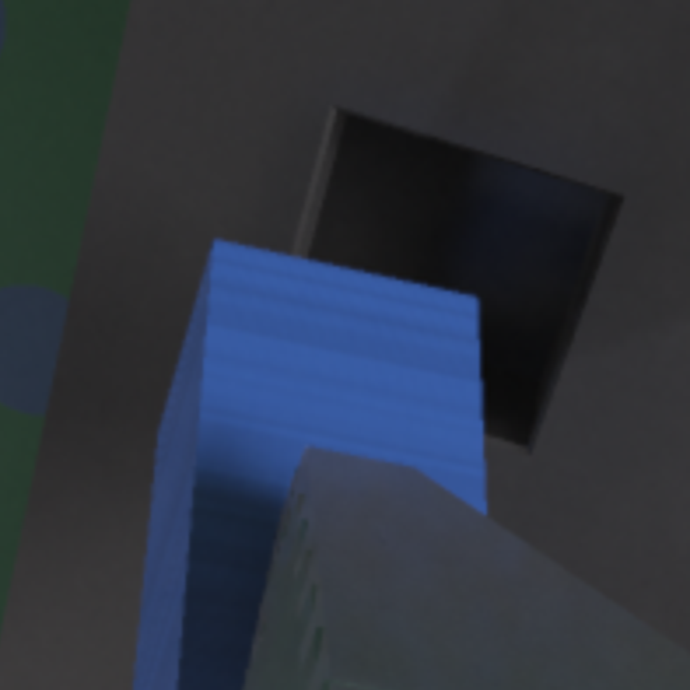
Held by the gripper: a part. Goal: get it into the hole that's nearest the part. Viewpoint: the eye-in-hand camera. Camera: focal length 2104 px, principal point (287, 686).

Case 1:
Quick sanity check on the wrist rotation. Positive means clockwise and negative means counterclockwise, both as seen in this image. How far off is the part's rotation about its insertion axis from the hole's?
2°

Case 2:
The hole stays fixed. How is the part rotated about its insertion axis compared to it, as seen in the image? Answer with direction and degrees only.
clockwise 2 degrees

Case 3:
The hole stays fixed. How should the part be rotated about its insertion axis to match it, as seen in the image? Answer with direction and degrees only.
counterclockwise 2 degrees

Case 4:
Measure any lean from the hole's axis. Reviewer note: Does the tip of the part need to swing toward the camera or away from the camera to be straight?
The tip needs to swing 14° away from the camera.

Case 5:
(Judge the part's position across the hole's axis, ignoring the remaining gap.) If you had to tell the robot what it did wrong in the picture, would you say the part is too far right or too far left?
I'd say it's too far left.

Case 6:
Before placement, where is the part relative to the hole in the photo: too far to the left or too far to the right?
It's too far to the left.

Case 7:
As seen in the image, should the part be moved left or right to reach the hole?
Right

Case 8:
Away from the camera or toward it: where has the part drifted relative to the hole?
Away from it

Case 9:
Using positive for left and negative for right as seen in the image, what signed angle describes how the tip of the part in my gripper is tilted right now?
13°

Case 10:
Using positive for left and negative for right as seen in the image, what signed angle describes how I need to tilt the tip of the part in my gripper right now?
-13°
